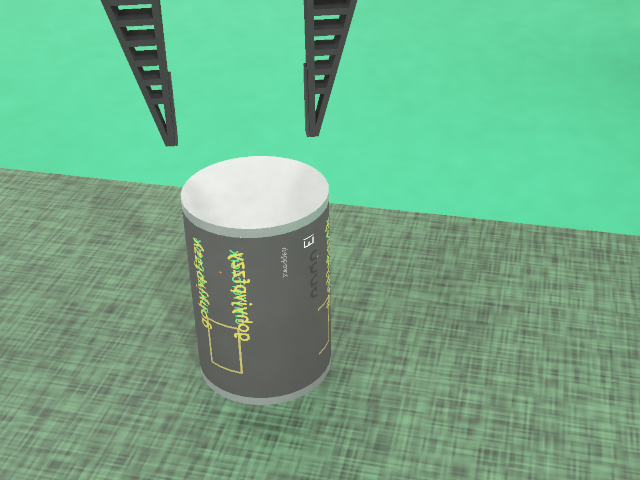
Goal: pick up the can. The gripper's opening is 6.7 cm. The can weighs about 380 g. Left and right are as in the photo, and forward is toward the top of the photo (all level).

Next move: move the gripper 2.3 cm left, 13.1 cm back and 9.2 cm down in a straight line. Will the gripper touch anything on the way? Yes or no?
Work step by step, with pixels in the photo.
Path of the gripper's tip: [242, 138] to [185, 446]
Height above the table: 12.2 cm to 3.0 cm
After 2.1 cm, a finger hits the can at [302, 166].
Answer: Yes
